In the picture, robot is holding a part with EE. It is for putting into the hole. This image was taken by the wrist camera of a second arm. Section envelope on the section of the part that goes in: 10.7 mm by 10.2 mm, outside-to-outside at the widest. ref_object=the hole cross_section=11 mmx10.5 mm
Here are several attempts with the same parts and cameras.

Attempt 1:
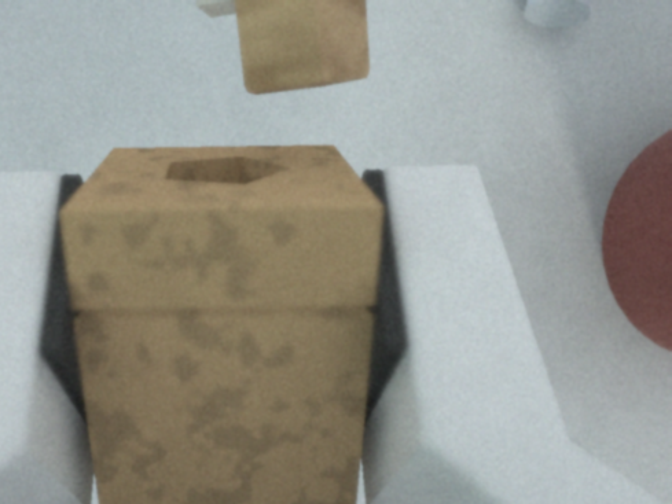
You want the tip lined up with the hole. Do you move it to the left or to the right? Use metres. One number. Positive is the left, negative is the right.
0.0068

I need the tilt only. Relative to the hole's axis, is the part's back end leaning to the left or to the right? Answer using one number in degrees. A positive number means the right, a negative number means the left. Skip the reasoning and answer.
-7

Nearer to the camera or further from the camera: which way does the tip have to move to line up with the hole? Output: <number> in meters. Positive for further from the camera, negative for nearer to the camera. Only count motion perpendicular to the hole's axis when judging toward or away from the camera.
-0.0033

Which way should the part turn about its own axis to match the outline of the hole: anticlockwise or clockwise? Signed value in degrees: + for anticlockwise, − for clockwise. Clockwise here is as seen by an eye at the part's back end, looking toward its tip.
8

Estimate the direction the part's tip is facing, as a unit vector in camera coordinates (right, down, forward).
[0.12, 0.95, 0.30]

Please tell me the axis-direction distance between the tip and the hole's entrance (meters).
0.0062 m

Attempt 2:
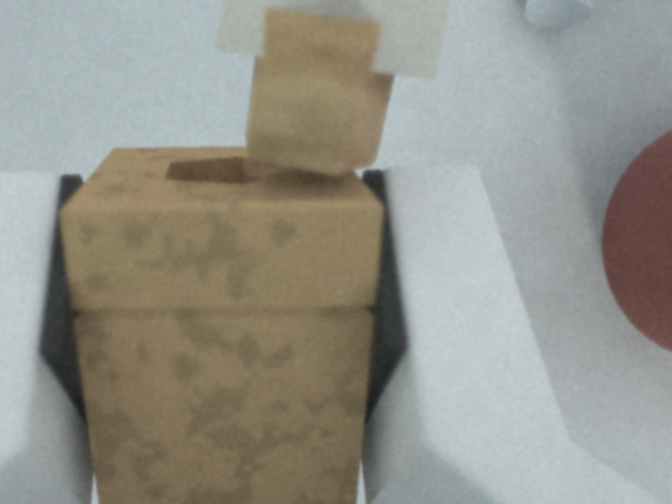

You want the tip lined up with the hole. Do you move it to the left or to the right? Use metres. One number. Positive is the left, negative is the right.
0.0066

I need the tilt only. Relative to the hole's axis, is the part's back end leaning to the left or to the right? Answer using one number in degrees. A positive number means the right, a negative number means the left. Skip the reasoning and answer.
8

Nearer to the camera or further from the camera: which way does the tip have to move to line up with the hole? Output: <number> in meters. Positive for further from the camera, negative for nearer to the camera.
0.0043

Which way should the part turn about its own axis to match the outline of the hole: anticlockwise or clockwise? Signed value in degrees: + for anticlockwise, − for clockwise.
0

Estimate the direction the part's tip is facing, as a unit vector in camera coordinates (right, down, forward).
[-0.12, 0.89, 0.44]

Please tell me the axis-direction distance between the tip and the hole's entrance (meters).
0.0018 m

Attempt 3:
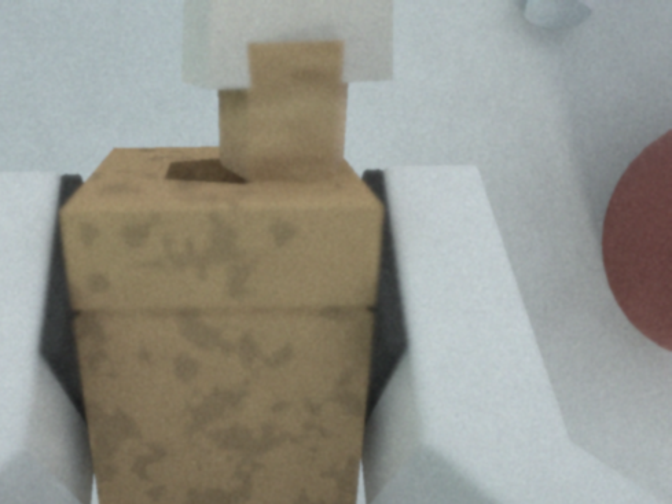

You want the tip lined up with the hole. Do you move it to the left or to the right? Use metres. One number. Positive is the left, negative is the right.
0.0052

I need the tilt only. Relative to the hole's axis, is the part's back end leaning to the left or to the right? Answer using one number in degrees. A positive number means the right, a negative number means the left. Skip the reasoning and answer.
0

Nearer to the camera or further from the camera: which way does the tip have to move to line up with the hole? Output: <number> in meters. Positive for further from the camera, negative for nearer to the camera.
0.0005

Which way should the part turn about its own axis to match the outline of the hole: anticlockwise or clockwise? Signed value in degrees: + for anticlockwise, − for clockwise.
-20

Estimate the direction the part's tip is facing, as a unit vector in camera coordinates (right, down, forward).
[0.01, 0.90, 0.44]

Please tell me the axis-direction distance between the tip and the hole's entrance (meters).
0.0002 m
